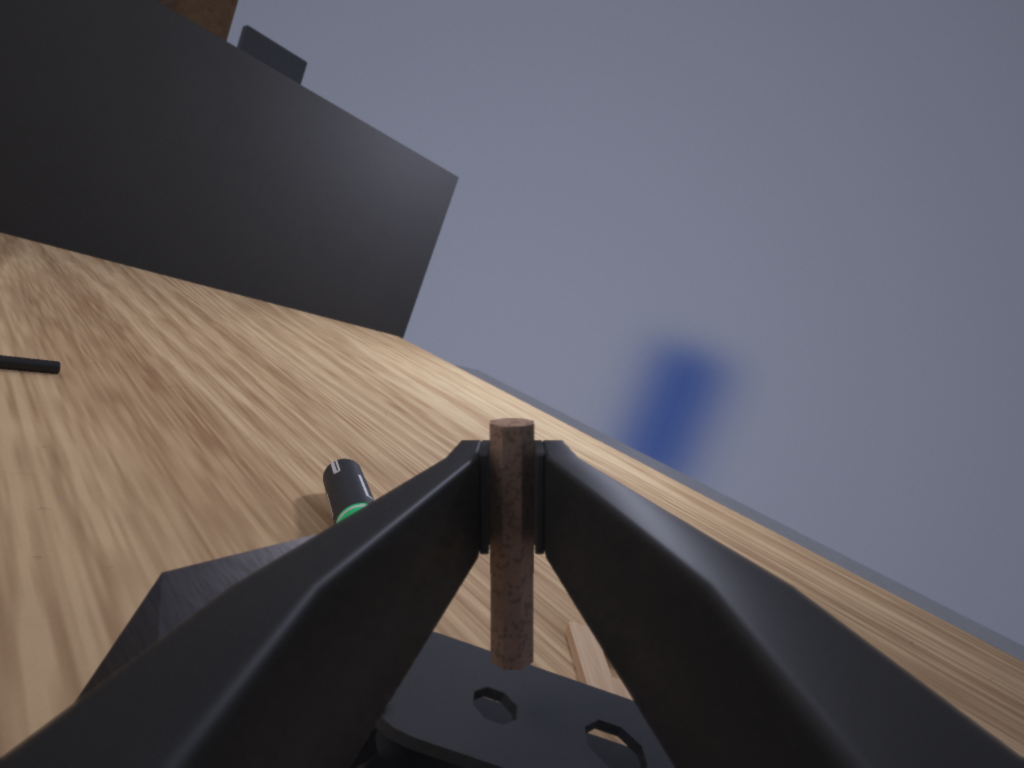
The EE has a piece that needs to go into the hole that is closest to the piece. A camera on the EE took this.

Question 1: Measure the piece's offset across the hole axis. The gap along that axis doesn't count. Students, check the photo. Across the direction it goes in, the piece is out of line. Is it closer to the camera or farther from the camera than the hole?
Closer

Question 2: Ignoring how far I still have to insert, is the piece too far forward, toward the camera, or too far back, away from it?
It's too far forward.

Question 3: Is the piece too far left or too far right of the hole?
left

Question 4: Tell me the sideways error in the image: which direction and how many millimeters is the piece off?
Left, 1 mm

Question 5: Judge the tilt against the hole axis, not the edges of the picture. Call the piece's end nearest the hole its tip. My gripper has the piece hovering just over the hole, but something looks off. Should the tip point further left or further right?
Further left.

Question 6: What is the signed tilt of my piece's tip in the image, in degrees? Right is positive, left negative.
20.0°

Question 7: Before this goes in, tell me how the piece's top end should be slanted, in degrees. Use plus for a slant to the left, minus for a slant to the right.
-20.0°
